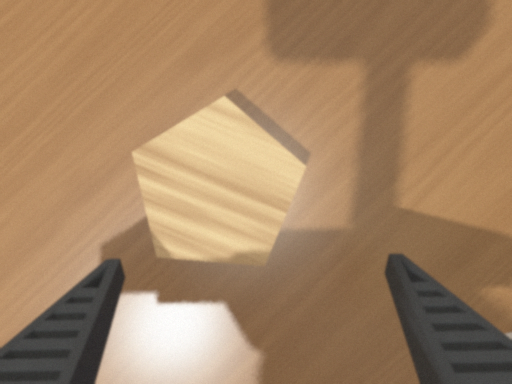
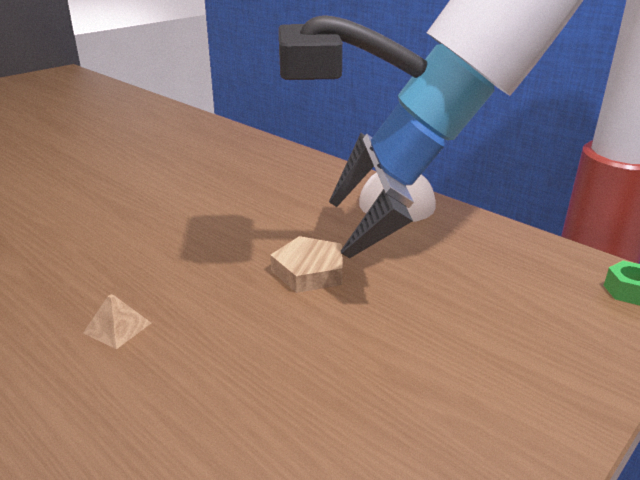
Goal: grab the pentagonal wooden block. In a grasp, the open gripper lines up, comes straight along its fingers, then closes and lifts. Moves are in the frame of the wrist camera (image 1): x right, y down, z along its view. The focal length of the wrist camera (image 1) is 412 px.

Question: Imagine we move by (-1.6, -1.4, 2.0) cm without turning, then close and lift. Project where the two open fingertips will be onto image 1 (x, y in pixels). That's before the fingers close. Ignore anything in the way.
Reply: (95, 217) and (322, 213)

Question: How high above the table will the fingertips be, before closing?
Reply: 1.2 cm

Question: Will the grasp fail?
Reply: No

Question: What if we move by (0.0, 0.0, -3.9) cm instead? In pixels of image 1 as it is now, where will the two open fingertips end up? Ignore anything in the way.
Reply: (61, 303) and (446, 296)
